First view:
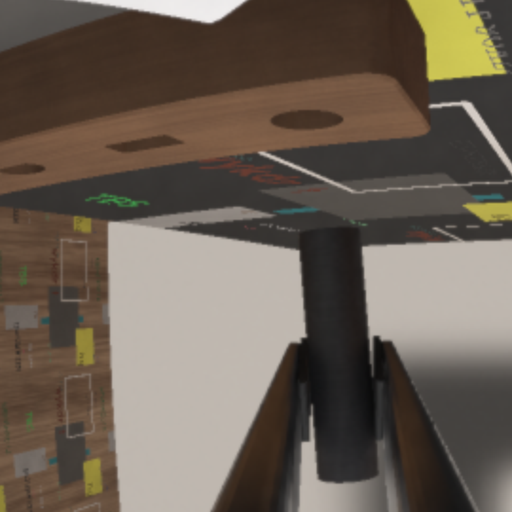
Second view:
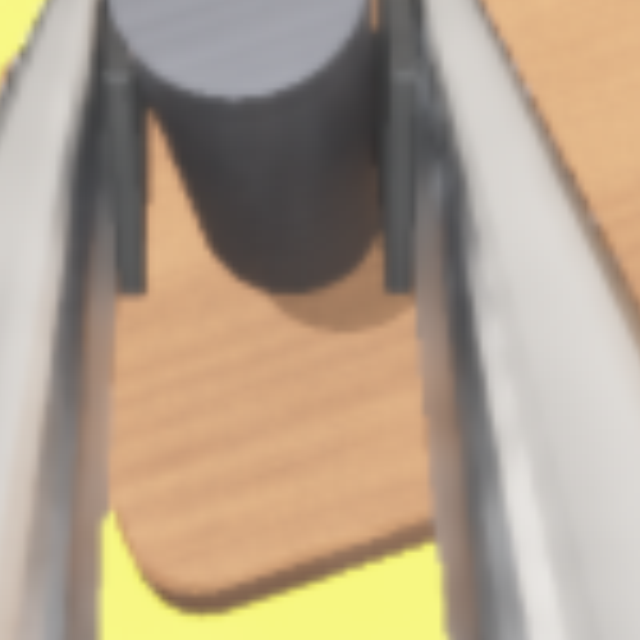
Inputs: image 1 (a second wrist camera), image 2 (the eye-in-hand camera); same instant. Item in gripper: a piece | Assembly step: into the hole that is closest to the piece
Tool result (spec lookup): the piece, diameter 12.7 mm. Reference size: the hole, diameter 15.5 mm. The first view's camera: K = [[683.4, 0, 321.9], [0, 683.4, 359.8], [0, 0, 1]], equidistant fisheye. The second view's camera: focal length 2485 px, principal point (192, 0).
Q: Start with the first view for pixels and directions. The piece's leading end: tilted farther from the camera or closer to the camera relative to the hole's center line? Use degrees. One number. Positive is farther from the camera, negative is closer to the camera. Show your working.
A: If it were straight, the piece would be seen about 83° from end-on
It's seen about 82° from end-on
Its rear end leans 83 - 82 = 1° closer to the camera, so its leading end points farther from the camera
=> +1

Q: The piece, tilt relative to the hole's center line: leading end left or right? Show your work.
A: Leading end at (329, 231)
30 mm back along its center line: (341, 379)
If it were straight, that would be at (332, 380)
The difference has a component of 8.5 px right
At about 4.95 px/mm, that's 8.5 / 4.95 = 1.7 mm
Its rear end leans asin(1.7 / 30) = 3° that way, so its leading end points left
=> left

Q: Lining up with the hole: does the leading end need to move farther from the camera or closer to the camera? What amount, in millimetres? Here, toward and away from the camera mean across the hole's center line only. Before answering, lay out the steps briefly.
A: The first view: leading end at (329, 231), hole at (306, 120)
The second view: leading end at (290, 202), hole at (343, 233)
Let g be the gap along the axis, d the offset away from the first view's camera, and s the offset to the right in the first view
s ≈ 4.2 mm
In the first view it looks 22.6 mm out along the axis: 0.96 g + 0.28 d = 22.6
In the second view it looks 1.6 mm out along the axis: 0.23 g + 0.97 d - 0.11 s = 1.6
Solving: g = 24.6 mm, d = -3.7 mm
=> 3.7 mm farther
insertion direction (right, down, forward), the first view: [-0.02, -1.00, -0.07]
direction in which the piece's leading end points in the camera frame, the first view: [-0.08, -1.00, -0.05]
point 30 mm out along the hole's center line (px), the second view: (354, 128)
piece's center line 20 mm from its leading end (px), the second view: (272, 126)
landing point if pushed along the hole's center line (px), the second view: (288, 278)
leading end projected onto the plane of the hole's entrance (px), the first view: (326, 115)
